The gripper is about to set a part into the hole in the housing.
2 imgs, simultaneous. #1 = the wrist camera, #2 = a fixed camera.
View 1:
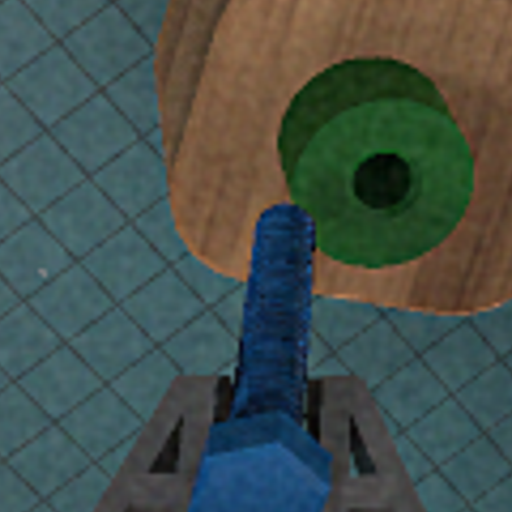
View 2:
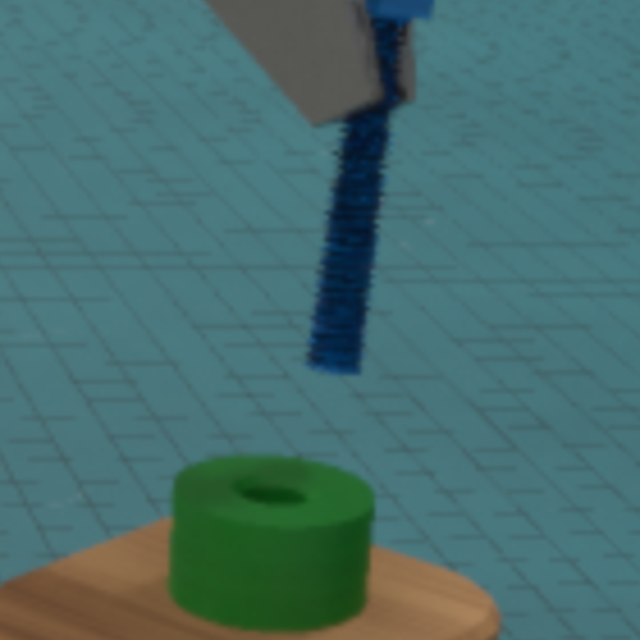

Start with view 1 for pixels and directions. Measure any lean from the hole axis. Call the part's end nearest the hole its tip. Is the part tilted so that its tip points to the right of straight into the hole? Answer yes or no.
yes
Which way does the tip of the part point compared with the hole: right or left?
Right
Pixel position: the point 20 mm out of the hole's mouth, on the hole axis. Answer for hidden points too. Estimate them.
[426, 291]
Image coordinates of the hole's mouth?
[384, 185]
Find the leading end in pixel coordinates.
[285, 228]
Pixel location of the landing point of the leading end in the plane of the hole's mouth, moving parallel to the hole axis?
[274, 183]
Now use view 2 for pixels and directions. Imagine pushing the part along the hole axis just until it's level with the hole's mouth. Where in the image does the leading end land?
[326, 456]
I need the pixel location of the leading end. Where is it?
[332, 370]
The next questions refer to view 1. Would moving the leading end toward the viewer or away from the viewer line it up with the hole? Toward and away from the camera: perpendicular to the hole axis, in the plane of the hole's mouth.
Away
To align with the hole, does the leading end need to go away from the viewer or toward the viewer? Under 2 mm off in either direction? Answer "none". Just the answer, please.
Away
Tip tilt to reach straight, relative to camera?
3° toward the camera.
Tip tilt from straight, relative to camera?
3° away from the camera.
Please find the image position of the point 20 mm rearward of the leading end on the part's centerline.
[273, 352]
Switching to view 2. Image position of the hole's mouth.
[274, 489]
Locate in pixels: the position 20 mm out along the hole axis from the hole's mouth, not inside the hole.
[288, 288]
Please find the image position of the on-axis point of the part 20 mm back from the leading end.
[360, 165]
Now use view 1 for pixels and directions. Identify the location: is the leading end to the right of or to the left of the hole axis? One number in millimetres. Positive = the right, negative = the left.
-10.7
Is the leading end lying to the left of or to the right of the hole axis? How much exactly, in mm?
10.7 mm left
